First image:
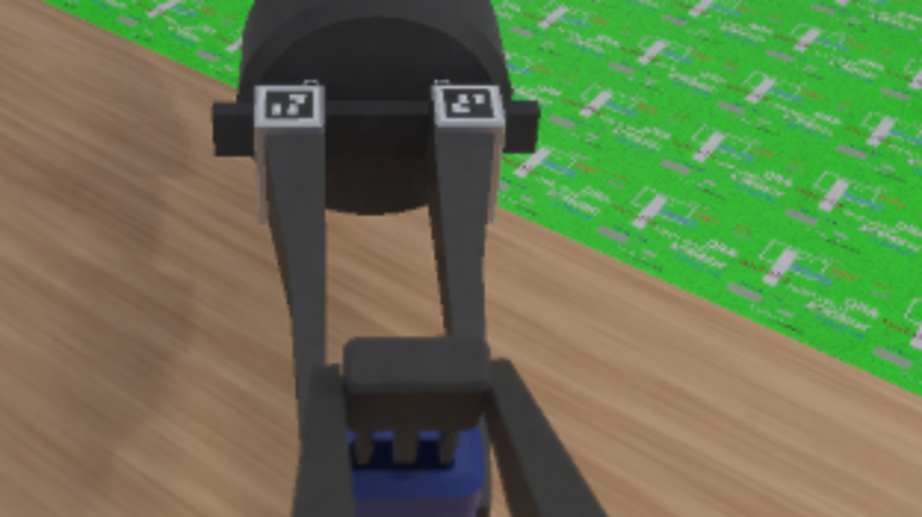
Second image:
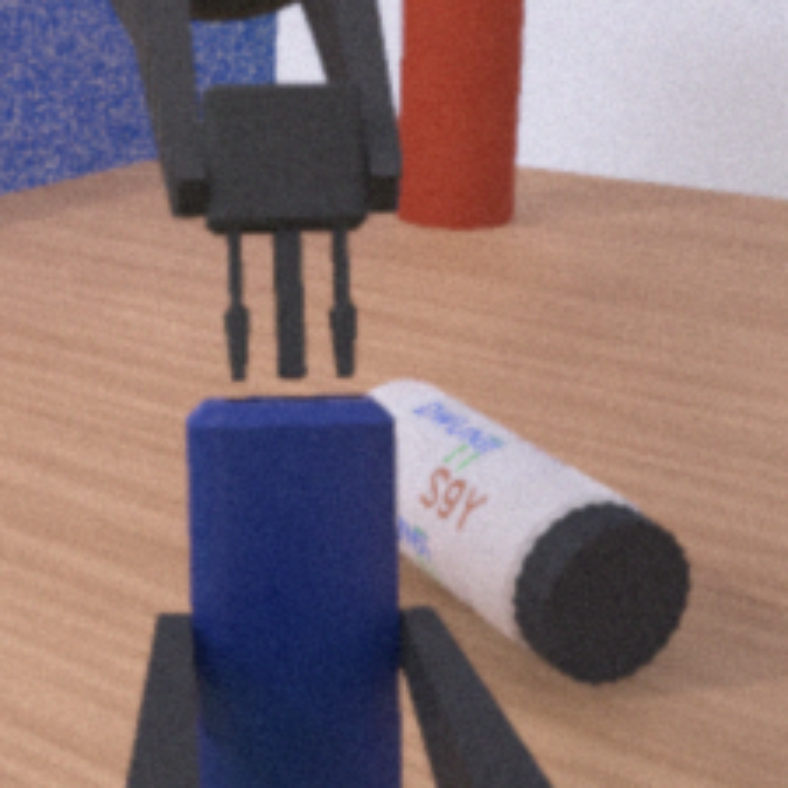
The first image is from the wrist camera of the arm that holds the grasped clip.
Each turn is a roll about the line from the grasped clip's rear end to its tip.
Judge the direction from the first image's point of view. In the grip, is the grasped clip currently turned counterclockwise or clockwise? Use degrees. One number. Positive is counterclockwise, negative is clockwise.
-1
